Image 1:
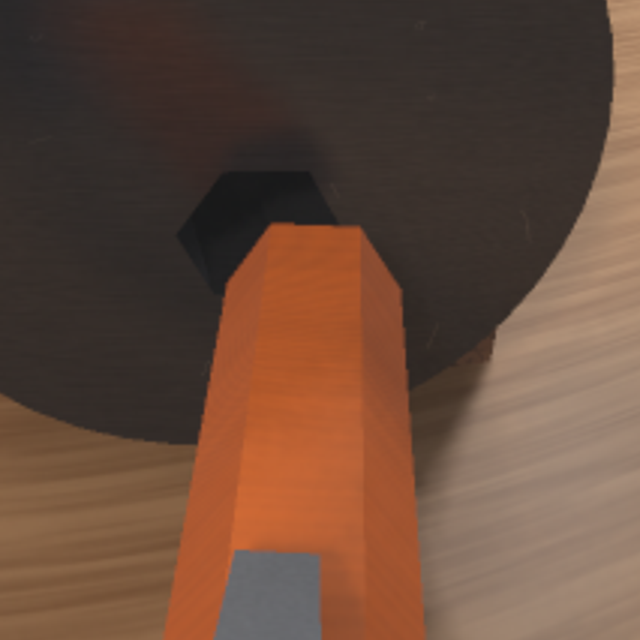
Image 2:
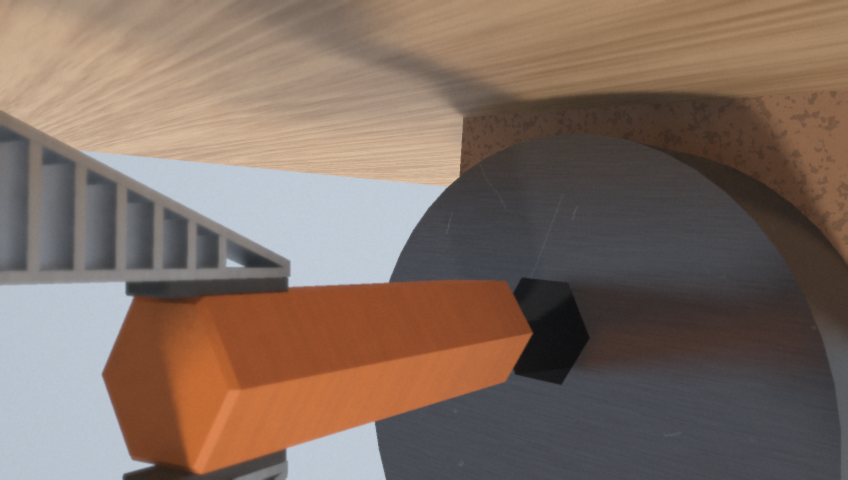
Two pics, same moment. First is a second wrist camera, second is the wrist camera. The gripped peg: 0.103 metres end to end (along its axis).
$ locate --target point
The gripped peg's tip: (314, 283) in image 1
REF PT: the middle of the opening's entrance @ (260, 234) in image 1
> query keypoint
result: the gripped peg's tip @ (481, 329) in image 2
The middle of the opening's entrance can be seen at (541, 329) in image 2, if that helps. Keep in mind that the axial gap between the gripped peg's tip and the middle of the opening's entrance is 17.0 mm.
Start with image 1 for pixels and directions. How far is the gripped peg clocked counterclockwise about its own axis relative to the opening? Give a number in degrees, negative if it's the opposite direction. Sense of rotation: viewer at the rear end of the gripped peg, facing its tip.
4
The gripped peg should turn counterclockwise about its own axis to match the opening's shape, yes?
No
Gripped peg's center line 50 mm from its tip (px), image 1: (303, 476)
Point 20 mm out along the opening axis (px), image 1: (284, 294)
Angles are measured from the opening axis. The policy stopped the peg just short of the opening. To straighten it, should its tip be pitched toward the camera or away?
Its tip should be pitched toward the camera.
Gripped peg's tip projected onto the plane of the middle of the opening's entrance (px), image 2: (523, 326)
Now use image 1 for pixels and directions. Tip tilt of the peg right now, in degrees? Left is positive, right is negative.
-14°
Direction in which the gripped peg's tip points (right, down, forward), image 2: [0.51, 0.02, 0.86]
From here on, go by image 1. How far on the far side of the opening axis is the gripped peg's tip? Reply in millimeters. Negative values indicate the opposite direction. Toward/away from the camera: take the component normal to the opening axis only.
2.3
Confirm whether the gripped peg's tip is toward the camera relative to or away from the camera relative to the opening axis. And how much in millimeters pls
Away, 2.3 mm
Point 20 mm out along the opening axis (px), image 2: (490, 333)
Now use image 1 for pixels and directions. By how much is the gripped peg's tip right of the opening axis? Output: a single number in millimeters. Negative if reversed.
5.2
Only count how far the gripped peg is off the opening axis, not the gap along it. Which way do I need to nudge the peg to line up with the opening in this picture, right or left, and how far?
Left, 5.2 mm
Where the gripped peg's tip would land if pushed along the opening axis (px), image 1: (292, 233)
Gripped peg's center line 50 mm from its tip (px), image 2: (369, 347)
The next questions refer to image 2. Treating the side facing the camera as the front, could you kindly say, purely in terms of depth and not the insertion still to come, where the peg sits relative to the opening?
Behind it
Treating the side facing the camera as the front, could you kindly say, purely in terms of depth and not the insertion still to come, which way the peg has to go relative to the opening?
Toward the front
